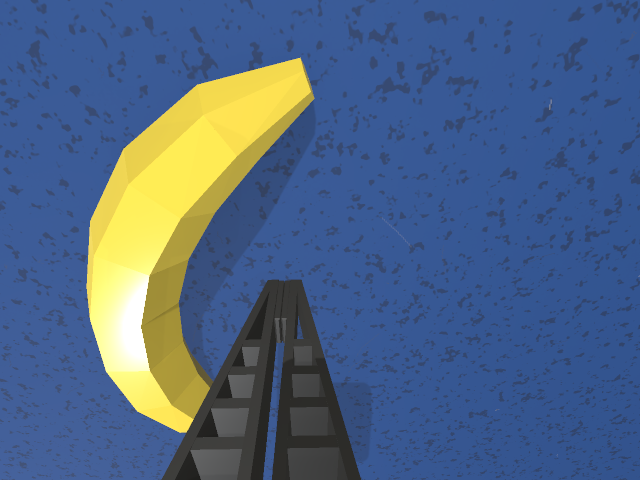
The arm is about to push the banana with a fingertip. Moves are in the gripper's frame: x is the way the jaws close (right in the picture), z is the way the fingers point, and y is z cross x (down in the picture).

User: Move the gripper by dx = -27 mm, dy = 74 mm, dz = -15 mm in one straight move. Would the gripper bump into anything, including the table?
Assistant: No

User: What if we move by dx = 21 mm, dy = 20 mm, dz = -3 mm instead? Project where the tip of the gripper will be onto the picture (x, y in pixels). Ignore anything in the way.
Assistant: (346, 339)

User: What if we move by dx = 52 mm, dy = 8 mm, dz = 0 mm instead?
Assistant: (434, 307)

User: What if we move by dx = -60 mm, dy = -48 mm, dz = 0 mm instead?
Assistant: (46, 154)

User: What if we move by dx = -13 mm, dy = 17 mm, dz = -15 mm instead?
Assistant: (245, 362)

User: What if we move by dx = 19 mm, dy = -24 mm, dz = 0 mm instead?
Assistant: (344, 229)

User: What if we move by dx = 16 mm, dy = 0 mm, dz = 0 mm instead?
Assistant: (331, 291)
